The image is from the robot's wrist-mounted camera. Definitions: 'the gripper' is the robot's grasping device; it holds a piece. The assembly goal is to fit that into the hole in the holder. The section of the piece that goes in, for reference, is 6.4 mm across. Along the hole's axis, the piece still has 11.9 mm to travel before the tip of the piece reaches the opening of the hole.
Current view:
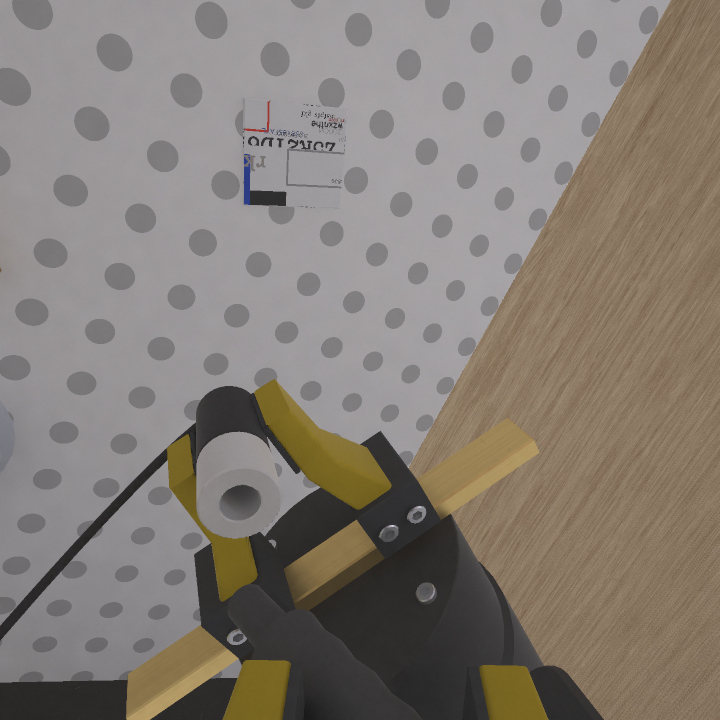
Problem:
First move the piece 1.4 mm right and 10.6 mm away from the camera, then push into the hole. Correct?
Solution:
No. That move goes the wrong way. Swing the piece's rear end 24.0° left and 3.6° away from the camera, pivoting on its tip. Shift the piece 1.4 mm right and 10.6 mm towards the camera. Then push it straight in.
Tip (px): (244, 601)
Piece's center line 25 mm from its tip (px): (338, 704)
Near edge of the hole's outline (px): (238, 486)
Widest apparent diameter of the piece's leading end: 43 px
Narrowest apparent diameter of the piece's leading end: 28 px
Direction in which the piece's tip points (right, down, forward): [-0.64, -0.19, 0.75]
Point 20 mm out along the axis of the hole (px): (251, 583)
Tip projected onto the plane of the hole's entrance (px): (239, 554)
